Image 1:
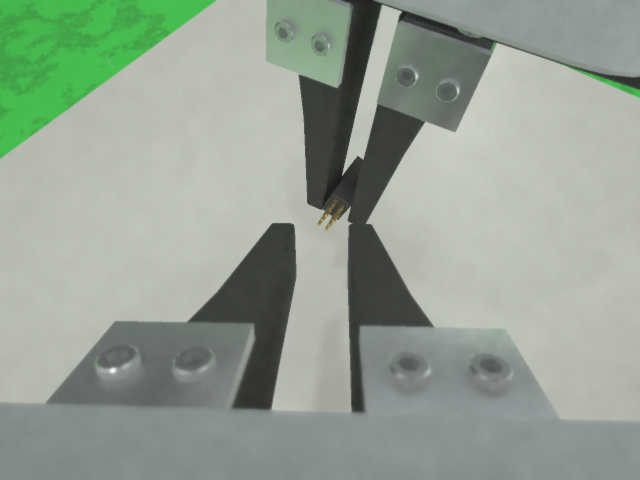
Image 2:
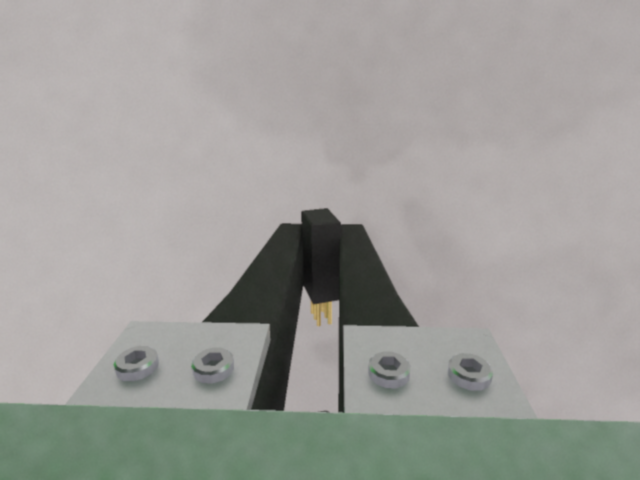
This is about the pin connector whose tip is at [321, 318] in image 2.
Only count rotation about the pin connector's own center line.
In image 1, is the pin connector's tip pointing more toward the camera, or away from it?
Toward
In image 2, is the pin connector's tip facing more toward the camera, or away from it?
Away
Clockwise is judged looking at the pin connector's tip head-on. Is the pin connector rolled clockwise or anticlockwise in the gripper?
Clockwise
